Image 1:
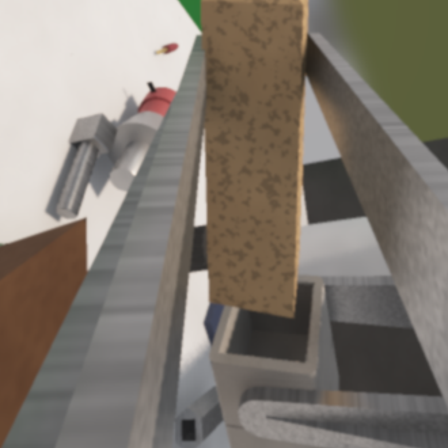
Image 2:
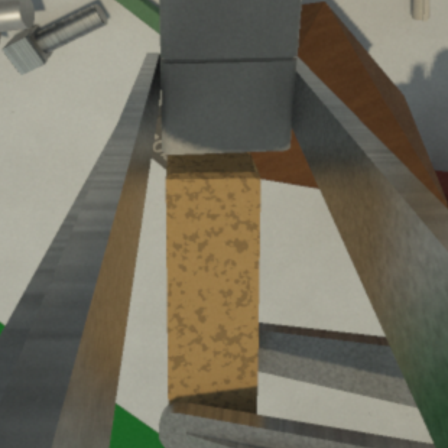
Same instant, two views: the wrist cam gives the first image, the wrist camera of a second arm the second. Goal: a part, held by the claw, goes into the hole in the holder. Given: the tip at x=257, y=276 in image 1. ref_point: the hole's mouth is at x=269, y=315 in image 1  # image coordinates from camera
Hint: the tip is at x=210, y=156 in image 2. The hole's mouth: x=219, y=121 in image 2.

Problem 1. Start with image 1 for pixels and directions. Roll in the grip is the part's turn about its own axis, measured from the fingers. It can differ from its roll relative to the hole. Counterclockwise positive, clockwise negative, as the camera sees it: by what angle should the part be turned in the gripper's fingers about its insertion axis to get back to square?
14°
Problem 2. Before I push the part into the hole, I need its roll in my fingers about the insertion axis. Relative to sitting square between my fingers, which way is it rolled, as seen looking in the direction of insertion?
Clockwise
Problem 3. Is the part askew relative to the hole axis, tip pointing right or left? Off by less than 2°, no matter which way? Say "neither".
Left
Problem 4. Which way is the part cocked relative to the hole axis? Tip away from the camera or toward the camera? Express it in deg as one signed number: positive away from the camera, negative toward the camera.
3
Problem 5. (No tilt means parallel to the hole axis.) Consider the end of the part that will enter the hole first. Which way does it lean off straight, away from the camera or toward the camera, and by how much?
Away from the camera, 3°
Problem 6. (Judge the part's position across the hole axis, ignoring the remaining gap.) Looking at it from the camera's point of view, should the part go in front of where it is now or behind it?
front
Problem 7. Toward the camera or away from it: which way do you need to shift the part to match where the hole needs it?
Toward
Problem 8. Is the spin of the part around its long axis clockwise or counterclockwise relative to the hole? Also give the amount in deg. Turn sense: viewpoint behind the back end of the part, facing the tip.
Counterclockwise, 3°
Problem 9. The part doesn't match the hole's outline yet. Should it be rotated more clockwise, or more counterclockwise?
It should be rotated more clockwise.
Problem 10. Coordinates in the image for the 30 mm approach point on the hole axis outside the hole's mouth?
x=254, y=234
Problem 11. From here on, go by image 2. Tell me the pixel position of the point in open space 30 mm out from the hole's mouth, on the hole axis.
x=216, y=211
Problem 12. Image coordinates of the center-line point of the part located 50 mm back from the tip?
x=209, y=312
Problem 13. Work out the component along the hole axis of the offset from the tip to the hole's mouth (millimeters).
12 mm
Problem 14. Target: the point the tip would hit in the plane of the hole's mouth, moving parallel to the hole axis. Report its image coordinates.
x=210, y=117
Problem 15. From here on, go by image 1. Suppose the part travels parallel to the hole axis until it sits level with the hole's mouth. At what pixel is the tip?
x=263, y=308
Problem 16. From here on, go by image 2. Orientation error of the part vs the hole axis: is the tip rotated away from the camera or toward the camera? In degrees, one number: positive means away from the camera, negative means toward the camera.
10
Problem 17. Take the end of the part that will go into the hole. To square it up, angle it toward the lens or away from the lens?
Toward the lens
